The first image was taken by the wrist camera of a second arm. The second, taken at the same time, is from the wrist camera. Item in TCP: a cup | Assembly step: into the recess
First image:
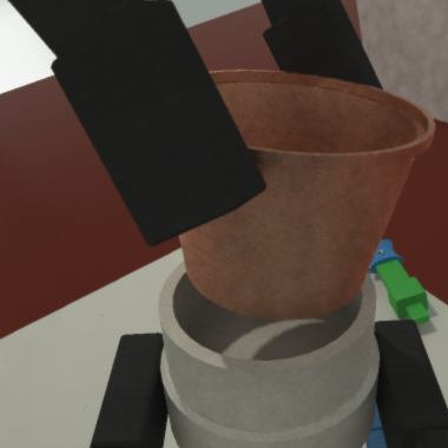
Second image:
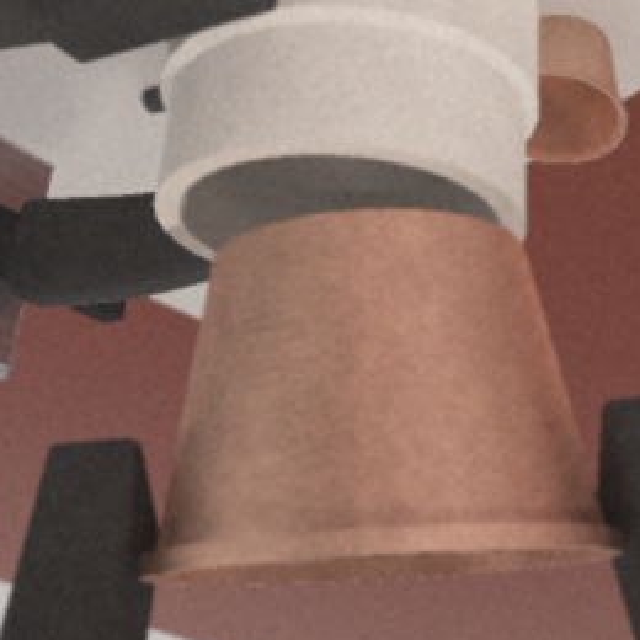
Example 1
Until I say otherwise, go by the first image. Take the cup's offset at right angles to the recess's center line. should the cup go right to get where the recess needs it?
no
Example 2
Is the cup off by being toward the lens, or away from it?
Away from the lens, 3.1 mm.
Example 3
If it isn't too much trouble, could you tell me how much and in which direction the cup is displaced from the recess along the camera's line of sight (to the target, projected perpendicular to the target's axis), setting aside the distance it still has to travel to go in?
3.1 mm away from the camera
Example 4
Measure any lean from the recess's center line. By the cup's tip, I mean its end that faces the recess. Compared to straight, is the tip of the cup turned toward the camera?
Yes
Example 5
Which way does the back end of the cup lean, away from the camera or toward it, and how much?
Away from the camera, 3 degrees.
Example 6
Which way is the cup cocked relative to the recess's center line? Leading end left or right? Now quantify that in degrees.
Left, 7°
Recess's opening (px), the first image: (267,290)
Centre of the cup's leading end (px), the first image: (275,264)
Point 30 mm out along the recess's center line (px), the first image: (261,150)
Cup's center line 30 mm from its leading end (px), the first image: (289,117)
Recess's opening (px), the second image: (340,227)
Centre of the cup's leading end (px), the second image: (368,261)
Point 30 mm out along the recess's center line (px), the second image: (319,496)
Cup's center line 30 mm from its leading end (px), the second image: (381,542)
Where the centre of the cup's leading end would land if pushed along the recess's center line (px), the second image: (370,228)
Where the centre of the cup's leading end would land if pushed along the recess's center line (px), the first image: (275,280)
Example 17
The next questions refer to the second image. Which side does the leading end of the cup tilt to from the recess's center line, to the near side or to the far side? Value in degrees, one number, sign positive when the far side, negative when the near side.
-4
